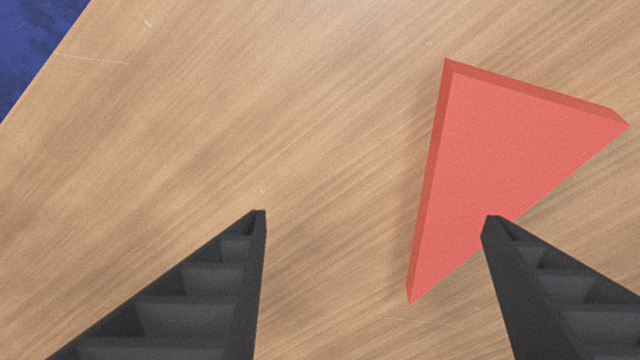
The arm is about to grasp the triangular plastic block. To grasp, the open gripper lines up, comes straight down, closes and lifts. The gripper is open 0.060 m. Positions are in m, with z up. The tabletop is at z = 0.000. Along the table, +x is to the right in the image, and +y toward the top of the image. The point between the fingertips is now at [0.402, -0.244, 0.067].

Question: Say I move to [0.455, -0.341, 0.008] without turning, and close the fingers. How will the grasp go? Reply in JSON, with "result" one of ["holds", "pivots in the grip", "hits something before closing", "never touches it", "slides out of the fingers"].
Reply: {"result": "holds"}
